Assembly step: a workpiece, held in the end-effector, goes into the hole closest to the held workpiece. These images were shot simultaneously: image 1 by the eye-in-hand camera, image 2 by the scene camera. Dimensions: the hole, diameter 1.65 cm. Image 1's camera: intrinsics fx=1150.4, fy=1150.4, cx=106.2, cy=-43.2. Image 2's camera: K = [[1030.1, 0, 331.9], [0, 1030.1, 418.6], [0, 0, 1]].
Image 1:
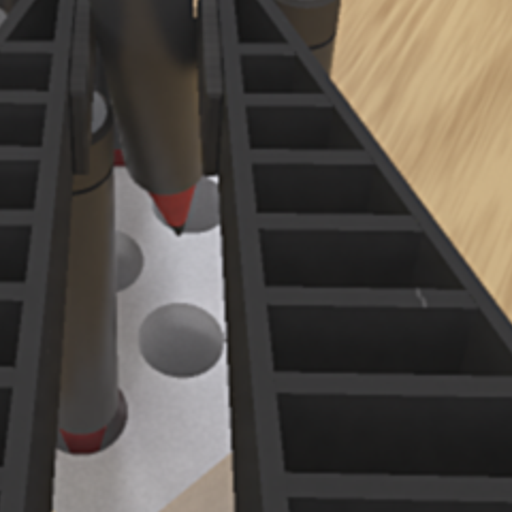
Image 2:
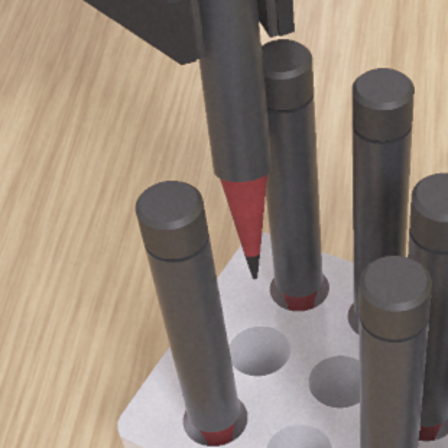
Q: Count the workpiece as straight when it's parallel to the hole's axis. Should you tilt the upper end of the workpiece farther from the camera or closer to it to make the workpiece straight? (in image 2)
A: closer
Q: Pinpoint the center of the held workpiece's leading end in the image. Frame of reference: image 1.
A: (178, 232)
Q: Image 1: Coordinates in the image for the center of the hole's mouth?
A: (180, 339)
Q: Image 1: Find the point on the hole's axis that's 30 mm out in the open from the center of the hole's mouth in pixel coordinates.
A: (184, 237)
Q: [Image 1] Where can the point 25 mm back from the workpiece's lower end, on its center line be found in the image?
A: (168, 167)
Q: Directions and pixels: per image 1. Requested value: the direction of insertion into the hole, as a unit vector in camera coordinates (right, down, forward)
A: [0.02, 0.79, 0.61]
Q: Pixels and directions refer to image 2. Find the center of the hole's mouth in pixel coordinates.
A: (259, 350)
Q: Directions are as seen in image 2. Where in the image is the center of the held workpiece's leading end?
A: (255, 278)
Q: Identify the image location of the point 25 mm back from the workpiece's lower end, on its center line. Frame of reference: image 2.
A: (244, 183)
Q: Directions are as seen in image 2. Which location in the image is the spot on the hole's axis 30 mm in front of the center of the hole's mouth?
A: (248, 275)
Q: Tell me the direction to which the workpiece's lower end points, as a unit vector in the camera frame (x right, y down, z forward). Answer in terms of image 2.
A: [0.05, 0.76, 0.65]
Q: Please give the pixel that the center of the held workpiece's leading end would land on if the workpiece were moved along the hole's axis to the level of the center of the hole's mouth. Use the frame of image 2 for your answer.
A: (264, 352)
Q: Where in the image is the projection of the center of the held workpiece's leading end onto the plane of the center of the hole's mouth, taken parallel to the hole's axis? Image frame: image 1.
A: (175, 333)
